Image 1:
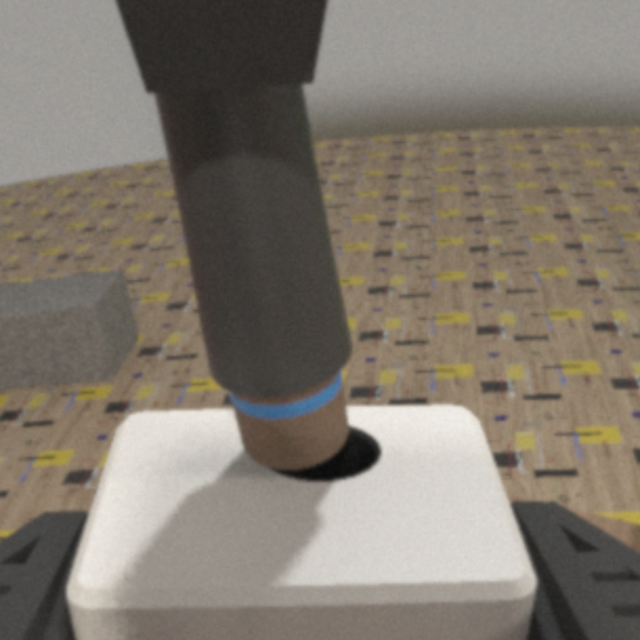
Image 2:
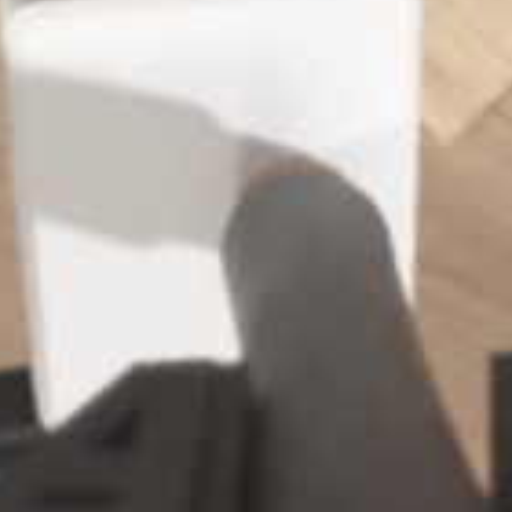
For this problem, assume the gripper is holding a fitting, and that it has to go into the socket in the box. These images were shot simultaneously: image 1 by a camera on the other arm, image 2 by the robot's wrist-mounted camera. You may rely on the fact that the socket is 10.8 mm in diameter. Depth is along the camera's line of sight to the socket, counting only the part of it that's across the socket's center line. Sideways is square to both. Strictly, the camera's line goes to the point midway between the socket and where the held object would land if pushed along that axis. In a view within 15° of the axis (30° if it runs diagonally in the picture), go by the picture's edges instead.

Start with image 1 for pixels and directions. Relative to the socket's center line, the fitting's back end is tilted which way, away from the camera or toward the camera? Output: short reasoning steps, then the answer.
If it were straight, the fitting would be seen about 61° from end-on
It's seen about 53° from end-on
Its back end leans 61 - 53 = 8° toward the camera, so its leading end points away from the camera
=> toward
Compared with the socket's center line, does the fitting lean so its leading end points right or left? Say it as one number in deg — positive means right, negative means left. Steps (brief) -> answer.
Leading end at (295, 436)
30 mm back along its center line: (237, 136)
If it were straight, that would be at (289, 118)
The difference has a component of 49.4 px left
At about 12.56 px/mm, that's 49.4 / 12.56 = 3.9 mm
Its back end leans asin(3.9 / 30) = 7° that way, so its leading end points right
=> 7
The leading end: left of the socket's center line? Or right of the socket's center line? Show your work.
Leading end at (295, 436), socket at (320, 450)
Gap along the axis ≈ 1.7 mm
Pushed straight in, it lands at (296, 451)
Its miss has a component of 24.5 px left
Scale that way ≈ 10.4 px/mm
Offset = 24.5 / 10.4 = 2.4 mm
=> left
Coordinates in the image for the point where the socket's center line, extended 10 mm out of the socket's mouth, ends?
(320, 354)
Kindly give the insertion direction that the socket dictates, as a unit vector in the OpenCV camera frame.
[0.01, 0.82, 0.57]
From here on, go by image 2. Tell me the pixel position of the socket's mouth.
(296, 236)
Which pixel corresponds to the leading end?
(298, 218)
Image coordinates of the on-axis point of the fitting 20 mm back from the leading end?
(319, 306)
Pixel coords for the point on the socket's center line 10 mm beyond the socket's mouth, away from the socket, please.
(325, 291)
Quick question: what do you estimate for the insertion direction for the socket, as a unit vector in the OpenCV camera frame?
[-0.26, -0.53, 0.81]
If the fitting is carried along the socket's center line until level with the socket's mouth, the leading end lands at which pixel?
(293, 209)
